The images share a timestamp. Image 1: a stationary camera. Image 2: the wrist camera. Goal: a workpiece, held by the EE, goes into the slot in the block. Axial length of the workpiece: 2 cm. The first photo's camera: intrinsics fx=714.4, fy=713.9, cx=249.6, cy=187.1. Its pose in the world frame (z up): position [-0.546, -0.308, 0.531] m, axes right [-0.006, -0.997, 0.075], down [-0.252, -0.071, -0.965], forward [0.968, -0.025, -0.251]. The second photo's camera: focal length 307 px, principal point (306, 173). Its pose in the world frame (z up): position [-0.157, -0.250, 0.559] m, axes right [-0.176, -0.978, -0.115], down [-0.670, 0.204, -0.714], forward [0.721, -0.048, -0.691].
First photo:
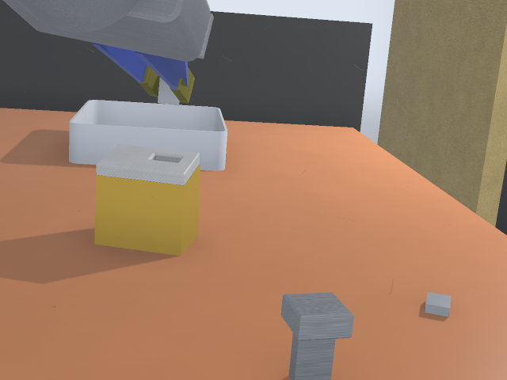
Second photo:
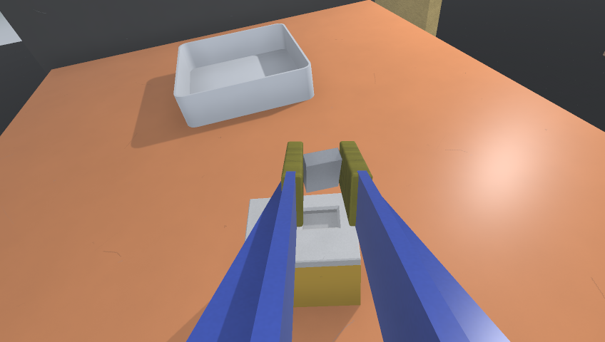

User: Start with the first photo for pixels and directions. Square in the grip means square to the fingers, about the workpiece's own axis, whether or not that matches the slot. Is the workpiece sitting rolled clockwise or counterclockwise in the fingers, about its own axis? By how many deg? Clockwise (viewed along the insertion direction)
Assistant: counterclockwise, 13°

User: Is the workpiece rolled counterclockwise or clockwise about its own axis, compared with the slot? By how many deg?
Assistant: counterclockwise, 13°

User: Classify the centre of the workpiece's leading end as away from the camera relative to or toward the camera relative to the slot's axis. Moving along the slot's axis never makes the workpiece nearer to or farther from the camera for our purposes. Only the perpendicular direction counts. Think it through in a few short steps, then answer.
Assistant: The first photo: leading end at (168, 102), slot at (166, 157)
The second photo: leading end at (320, 184), slot at (319, 217)
Let g be the gap along the axis, d the offset away from the first photo's camera, and s the offset to the right in the first photo
s ≈ 1.8 mm
In the first photo it looks 37.0 mm out along the axis: 0.93 g + 0.37 d = 37.0
In the second photo it looks 14.5 mm out along the axis: 0.47 g + 0.87 d + 0.16 s = 14.5
Solving: g = 42.4 mm, d = -6.6 mm
Final answer: toward

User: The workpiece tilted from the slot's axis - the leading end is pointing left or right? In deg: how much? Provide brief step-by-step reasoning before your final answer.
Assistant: Leading end at (168, 102)
10 mm back along its center line: (169, 88)
If it were straight, that would be at (168, 88)
The difference has a component of 1.4 px right
At about 1.5 px/mm, that's 1.4 / 1.5 = 0.9 mm
Its tail end leans asin(0.9 / 10) = 5° that way, so its leading end points left
Final answer: left, 5°

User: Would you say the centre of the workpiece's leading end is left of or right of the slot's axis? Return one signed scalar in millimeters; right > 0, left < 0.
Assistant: 1.8

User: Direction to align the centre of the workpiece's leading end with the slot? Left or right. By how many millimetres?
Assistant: left, 1.8 mm

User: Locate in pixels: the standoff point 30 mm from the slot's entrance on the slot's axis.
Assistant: (166, 117)

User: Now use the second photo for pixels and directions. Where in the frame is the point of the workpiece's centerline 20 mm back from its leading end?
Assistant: (322, 157)

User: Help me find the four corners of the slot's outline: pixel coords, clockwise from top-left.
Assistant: (302, 210), (336, 207), (337, 226), (302, 228)

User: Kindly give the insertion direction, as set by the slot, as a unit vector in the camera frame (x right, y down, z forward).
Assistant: [0.12, 0.58, 0.80]

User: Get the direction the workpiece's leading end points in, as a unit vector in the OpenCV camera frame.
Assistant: [0.01, 0.55, 0.83]

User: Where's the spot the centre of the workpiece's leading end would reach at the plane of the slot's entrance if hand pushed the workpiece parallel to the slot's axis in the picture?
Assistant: (326, 226)

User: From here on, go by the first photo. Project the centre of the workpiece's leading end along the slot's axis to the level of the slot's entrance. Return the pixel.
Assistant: (168, 161)

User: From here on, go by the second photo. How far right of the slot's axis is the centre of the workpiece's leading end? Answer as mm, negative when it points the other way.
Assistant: 3.1

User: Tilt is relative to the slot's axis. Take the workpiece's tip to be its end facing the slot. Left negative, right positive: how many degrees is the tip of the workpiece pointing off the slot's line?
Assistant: -6°

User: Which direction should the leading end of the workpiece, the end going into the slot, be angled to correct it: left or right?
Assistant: right
